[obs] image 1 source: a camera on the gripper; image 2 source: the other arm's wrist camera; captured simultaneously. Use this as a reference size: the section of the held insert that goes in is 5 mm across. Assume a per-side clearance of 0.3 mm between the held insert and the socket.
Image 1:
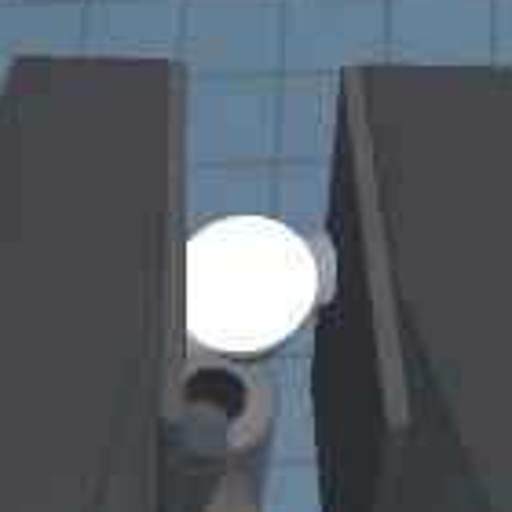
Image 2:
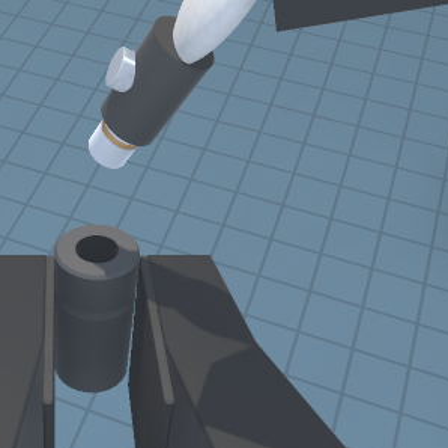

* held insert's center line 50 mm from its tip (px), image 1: (243, 284)
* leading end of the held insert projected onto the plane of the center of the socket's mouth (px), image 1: (238, 395)
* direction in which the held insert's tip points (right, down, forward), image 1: [0.03, 0.03, 1.00]
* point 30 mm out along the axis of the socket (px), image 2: (110, 3)
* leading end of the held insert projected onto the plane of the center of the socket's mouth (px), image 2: (101, 239)
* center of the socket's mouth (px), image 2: (97, 248)
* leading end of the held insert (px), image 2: (106, 152)
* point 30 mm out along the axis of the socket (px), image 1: (230, 197)
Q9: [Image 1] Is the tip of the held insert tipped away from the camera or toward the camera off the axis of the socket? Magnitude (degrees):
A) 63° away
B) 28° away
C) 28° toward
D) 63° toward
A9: B
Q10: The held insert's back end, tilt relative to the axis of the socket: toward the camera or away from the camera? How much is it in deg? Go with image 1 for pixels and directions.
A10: toward, 28°
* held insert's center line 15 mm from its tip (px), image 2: (178, 51)
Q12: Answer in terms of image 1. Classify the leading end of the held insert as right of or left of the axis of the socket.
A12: right
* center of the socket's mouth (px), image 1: (214, 395)
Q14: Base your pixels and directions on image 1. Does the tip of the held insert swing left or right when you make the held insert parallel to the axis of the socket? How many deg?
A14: left, 1°
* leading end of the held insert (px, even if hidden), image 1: (246, 321)
